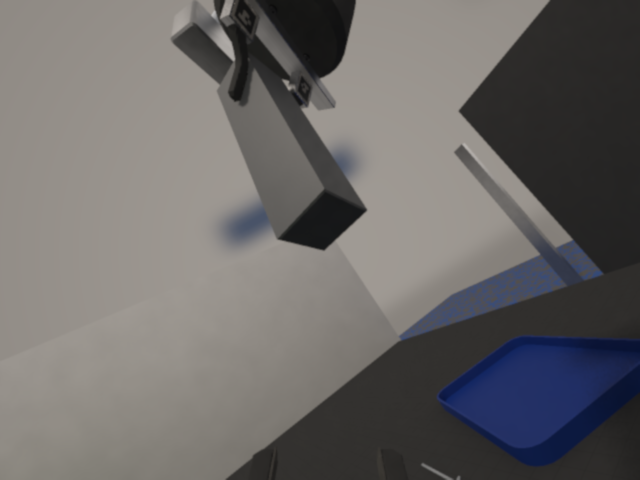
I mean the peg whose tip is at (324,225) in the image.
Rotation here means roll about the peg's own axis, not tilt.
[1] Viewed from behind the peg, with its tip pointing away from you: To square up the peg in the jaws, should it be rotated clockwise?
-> no

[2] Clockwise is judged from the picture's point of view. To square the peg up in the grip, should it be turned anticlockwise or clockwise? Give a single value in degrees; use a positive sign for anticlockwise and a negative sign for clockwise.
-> -10
